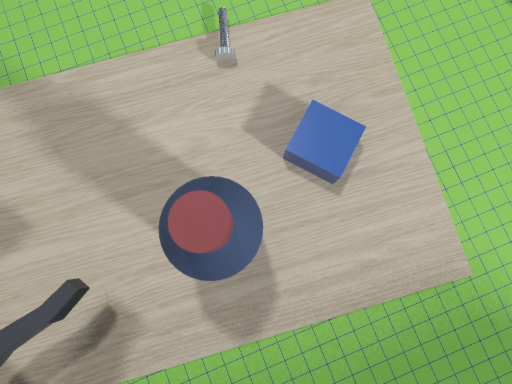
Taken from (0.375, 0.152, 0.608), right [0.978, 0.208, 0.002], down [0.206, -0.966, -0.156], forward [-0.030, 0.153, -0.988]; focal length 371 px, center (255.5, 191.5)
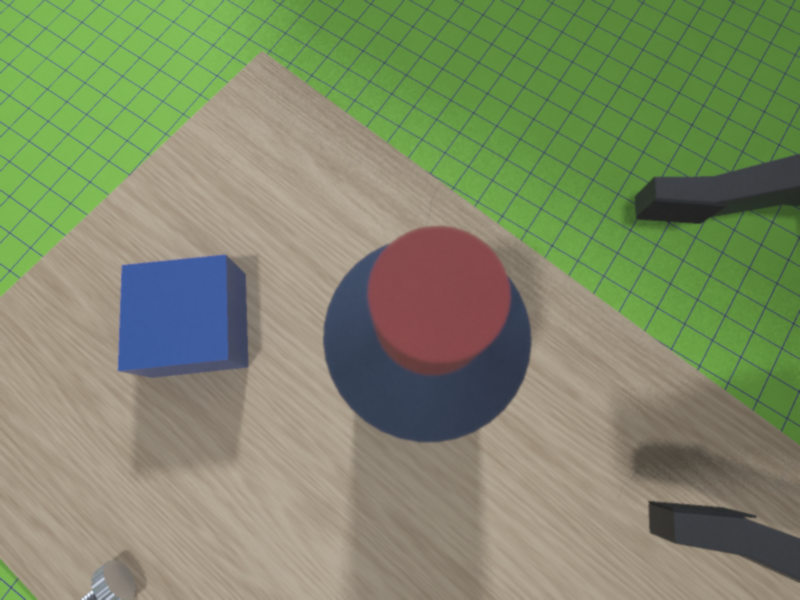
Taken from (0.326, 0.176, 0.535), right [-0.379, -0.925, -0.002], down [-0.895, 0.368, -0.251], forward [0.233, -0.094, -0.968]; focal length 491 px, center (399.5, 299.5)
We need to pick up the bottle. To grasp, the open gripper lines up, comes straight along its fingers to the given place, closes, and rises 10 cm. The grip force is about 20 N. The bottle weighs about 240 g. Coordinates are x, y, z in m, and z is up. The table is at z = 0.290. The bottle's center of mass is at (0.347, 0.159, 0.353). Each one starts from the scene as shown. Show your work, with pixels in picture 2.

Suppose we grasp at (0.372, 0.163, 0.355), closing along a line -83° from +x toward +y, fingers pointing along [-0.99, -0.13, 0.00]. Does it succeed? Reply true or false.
Open fingertips: (254, 370) and (507, 230)
Their height above the table: 0.065 m
Way in: clear.
The fingers overlap it by 0.005 m from their tips.
They meet a corner or a slope.
That's too steep for friction to hold.
Answer: false

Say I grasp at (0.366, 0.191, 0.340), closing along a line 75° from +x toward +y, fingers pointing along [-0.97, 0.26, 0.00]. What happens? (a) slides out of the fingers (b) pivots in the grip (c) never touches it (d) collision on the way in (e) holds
Open fingertips: (189, 366) and (464, 330)
Their height above the table: 0.050 m
Way in: a finger hits the bottle at (462, 296).
Answer: d
